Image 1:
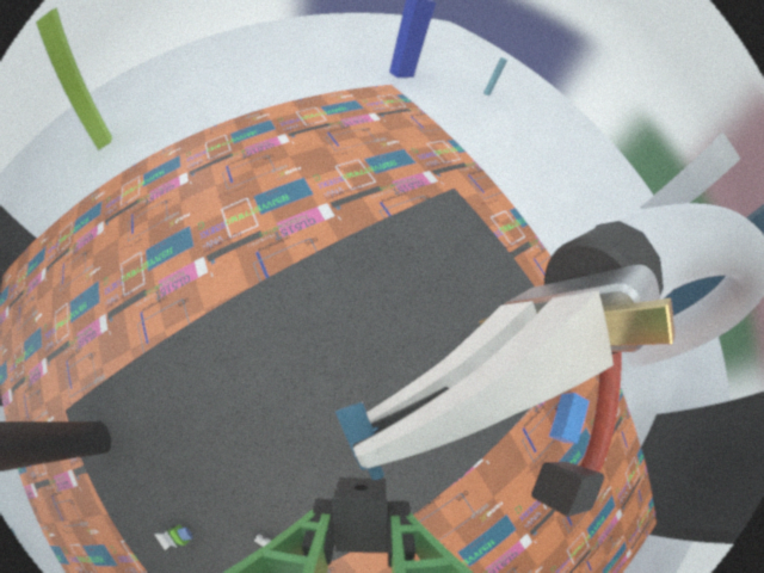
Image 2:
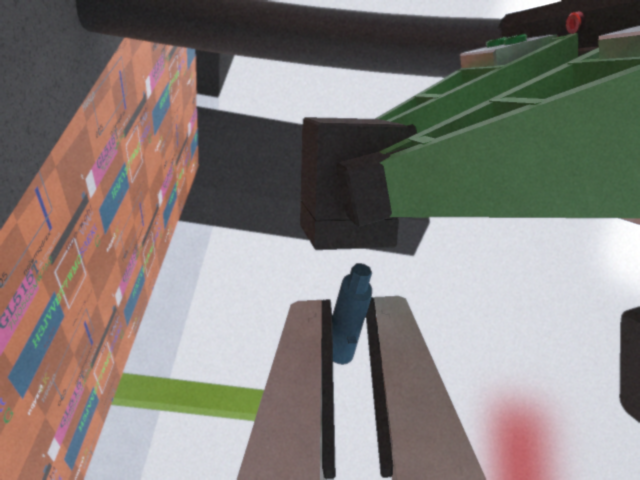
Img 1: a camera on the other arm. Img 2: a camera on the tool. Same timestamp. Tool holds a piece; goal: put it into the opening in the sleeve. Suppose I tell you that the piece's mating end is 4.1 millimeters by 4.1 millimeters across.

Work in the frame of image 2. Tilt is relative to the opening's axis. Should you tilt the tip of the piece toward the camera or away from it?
away
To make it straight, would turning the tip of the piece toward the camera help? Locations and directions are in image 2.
No
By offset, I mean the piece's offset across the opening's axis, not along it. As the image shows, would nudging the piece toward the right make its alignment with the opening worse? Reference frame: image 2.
Yes
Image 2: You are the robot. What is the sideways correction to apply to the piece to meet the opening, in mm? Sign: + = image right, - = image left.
-3.9 mm
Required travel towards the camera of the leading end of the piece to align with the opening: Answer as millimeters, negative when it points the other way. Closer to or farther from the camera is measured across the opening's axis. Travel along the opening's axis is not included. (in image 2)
-4.8
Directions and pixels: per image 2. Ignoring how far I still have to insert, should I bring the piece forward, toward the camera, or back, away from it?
I should bring it back.
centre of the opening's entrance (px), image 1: (361, 487)
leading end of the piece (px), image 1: (378, 477)
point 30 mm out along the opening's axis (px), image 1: (359, 403)
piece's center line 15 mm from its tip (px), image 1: (361, 437)
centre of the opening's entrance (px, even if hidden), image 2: (345, 236)
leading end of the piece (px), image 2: (362, 269)
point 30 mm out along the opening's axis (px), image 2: (338, 360)
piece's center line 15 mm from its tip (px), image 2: (347, 318)
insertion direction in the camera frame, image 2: [0.04, -0.95, -0.31]
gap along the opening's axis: 5.3 mm
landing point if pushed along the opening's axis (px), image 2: (363, 245)
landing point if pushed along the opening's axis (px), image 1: (378, 490)
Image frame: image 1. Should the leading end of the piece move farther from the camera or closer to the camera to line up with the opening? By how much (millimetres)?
2.6 mm farther
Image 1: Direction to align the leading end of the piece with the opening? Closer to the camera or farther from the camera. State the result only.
farther
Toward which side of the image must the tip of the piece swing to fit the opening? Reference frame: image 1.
Left
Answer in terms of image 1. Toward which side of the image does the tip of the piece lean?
Right
